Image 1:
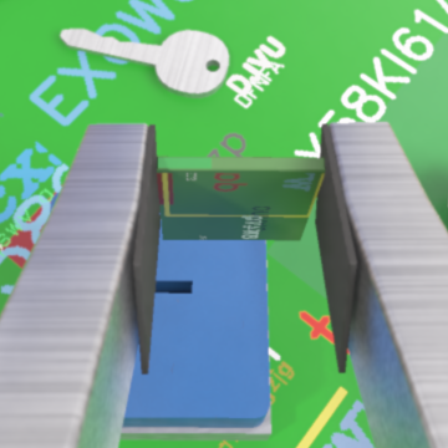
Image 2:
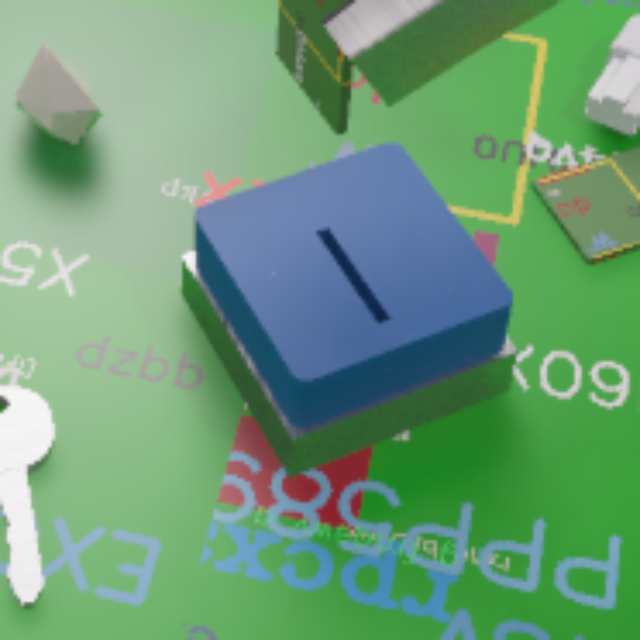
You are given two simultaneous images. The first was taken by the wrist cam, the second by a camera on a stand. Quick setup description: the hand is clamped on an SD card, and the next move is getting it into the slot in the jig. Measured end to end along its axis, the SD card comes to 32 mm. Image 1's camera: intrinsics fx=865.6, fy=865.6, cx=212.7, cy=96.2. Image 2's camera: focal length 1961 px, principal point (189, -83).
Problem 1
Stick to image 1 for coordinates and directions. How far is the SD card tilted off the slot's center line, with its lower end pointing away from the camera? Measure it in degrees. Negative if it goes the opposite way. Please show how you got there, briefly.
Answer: If it were straight, the SD card would be seen about 19° from end-on
It's seen about 18° from end-on
Its rear end leans 19 - 18 = 1° nearer to the camera, so its lower end points further from the camera
=> 1
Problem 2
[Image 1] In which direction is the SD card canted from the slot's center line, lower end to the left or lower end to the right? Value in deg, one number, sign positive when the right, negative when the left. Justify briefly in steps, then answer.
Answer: Lower end at (231, 234)
30 mm back along its center line: (240, 168)
If it were straight, that would be at (236, 165)
The difference has a component of 3.2 px to the right
At about 6.92 px/mm, that's 3.2 / 6.92 = 0.5 mm
Its rear end leans asin(0.5 / 30) = 1° that way, so its lower end points to the left
=> -1
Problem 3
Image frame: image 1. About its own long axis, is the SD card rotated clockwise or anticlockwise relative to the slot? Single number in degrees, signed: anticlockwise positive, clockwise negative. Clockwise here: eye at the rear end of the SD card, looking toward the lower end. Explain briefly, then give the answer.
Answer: Across its lower end, its midline runs from (162, 234) to (300, 235)
Matched to the slot, that would run from (162, 234) to (300, 235)
So it's rolled about 0°
=> 0
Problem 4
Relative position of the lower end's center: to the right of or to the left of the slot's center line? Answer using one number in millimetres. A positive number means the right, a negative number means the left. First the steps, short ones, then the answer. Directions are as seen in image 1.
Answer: Lower end at (231, 234), slot at (132, 286)
Gap along the axis ≈ 30.6 mm
Pushed straight in, it lands at (227, 284)
Its miss has a component of 94.8 px to the right
Scale that way ≈ 4.87 px/mm
Offset = 94.8 / 4.87 = 19.5 mm
=> 19.5
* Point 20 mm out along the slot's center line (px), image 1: (124, 256)
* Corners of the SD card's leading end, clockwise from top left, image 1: (162, 228), (299, 229), (300, 240), (162, 240)
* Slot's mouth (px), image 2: (352, 274)
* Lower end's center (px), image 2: (310, 93)
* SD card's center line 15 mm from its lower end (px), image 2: (315, 33)
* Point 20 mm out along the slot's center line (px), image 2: (360, 202)
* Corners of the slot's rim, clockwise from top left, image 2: (315, 231), (328, 227), (390, 319), (378, 323)
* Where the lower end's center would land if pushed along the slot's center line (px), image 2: (302, 205)
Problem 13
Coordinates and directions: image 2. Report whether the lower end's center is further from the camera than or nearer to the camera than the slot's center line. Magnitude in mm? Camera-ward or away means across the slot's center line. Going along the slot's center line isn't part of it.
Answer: Further, 16.2 mm
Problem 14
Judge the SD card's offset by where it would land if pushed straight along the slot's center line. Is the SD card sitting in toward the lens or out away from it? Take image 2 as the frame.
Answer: out
